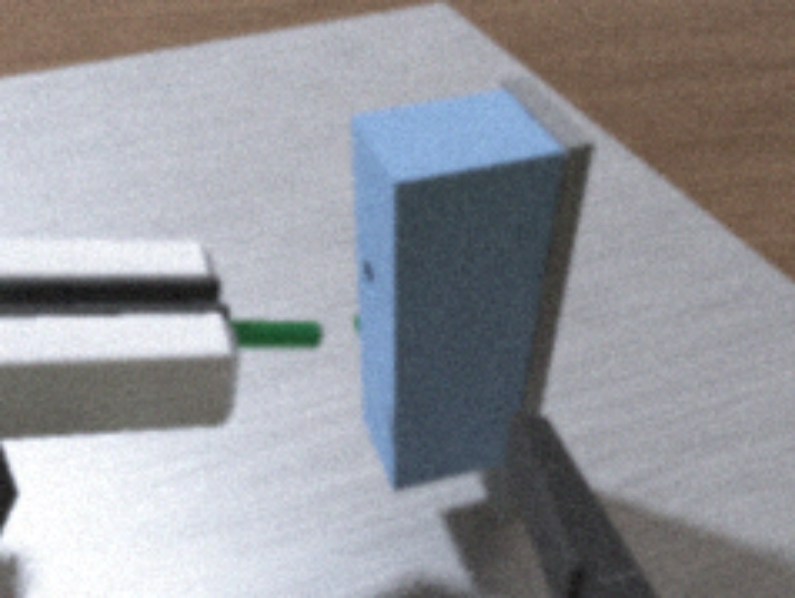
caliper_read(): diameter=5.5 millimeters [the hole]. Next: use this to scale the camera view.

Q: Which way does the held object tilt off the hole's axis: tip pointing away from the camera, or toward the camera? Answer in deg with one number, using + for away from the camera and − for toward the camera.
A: 9
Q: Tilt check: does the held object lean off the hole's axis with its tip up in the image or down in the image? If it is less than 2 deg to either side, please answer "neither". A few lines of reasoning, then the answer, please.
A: Tip at (320, 335)
10 mm back along its center line: (263, 334)
If it were straight, that would be at (263, 347)
The difference has a component of 12.8 px up in the image
At about 5.9 px/mm, that's 12.8 / 5.9 = 2.2 mm
Its back end leans asin(2.2 / 10) = 13° that way, so its tip points down in the image
So: Down
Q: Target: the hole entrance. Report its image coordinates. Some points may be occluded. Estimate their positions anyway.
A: (369, 278)
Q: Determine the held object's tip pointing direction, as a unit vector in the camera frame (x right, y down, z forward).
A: [0.93, -0.03, 0.36]
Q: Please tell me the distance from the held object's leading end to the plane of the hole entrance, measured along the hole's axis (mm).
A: 9.6 mm
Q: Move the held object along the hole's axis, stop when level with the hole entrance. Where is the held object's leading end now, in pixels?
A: (372, 323)
